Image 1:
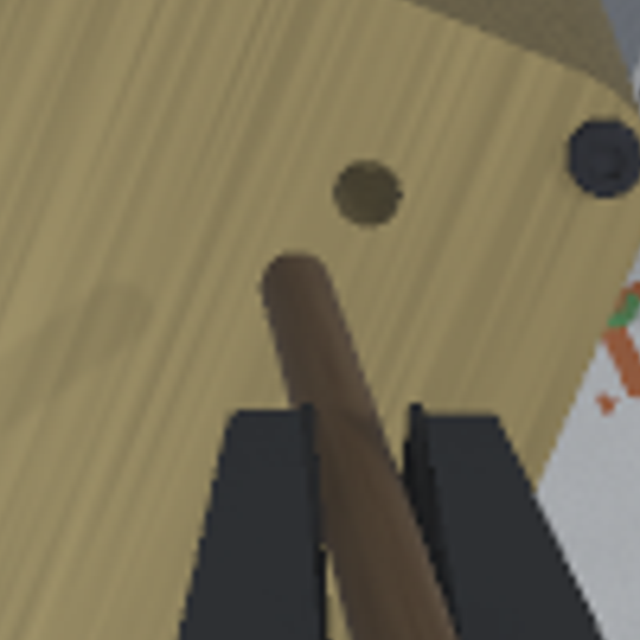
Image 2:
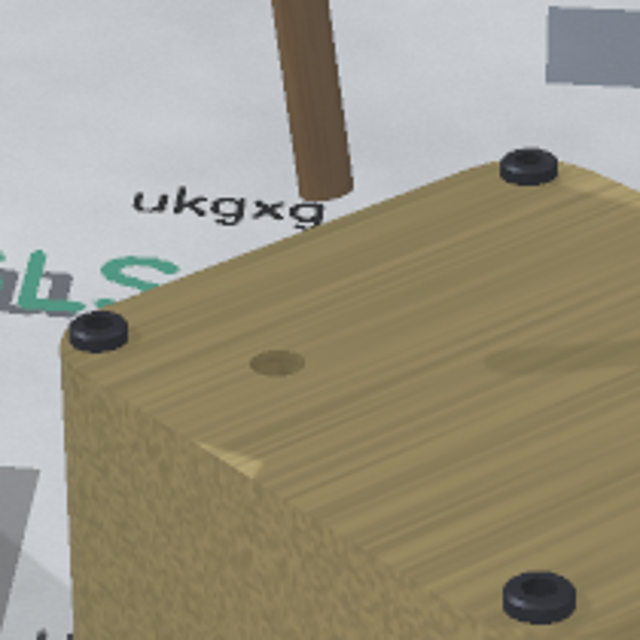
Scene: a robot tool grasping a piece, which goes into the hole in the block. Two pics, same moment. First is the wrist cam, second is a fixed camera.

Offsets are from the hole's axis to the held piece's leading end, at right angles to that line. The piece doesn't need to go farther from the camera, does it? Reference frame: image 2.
Yes, it does.
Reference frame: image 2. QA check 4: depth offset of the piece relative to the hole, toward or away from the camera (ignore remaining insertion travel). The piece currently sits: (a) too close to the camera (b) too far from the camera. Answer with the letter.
a
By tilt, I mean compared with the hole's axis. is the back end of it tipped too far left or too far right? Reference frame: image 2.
left
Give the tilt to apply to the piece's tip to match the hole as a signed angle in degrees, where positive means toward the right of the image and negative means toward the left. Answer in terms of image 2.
-8°
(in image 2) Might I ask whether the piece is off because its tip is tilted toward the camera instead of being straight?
Yes
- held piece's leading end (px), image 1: [296, 286]
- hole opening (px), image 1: [367, 193]
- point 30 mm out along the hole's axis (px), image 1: [359, 326]
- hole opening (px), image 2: [277, 363]
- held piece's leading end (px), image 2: [326, 190]
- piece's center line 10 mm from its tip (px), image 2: [312, 93]
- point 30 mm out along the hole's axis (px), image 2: [276, 86]
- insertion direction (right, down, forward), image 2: [0.11, 0.82, 0.56]
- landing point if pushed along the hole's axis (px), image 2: [325, 369]
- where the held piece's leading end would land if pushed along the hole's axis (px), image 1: [307, 204]
